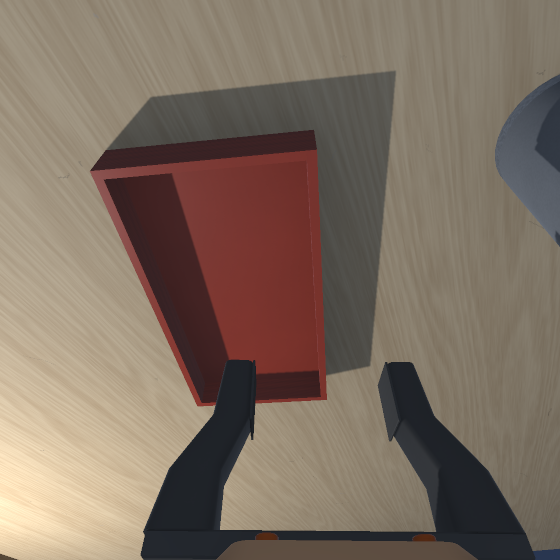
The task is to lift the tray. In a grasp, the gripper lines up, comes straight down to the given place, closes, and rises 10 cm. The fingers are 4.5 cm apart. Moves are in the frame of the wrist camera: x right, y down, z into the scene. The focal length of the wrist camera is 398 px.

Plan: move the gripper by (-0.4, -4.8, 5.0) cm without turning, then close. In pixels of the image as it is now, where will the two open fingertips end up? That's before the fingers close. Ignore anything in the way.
(253, 250) and (346, 251)

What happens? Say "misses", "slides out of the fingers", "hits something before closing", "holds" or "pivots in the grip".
holds

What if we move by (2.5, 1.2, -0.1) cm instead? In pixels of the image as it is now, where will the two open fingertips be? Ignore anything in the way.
(327, 406) and (453, 407)

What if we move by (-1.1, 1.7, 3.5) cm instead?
(236, 391) and (336, 392)

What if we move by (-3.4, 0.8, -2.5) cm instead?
(136, 418) and (288, 420)

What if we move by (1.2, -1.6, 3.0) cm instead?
(288, 319) and (391, 320)
